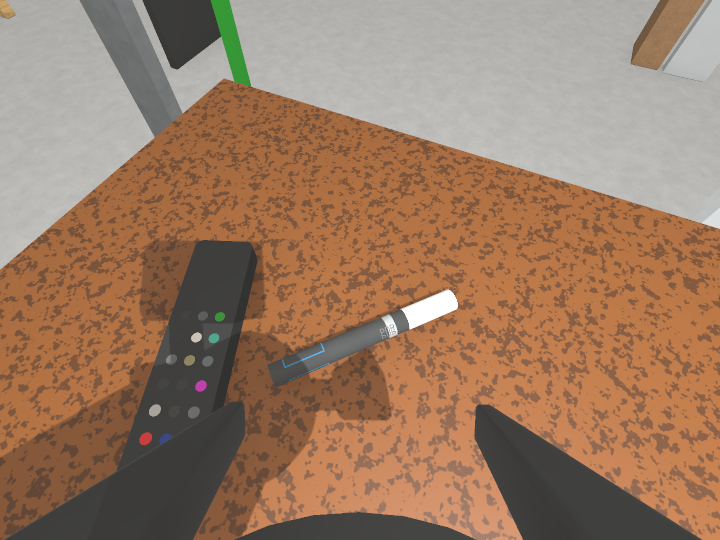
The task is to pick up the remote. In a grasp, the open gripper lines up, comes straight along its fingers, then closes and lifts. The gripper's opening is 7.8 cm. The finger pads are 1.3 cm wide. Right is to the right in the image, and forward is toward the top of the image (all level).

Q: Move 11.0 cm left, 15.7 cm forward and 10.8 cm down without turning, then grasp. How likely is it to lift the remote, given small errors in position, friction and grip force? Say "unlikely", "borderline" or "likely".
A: borderline

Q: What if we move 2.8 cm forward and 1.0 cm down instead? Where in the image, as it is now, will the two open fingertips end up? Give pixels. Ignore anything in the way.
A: (262, 350) and (457, 352)

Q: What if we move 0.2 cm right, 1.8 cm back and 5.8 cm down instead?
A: (275, 488) and (452, 490)
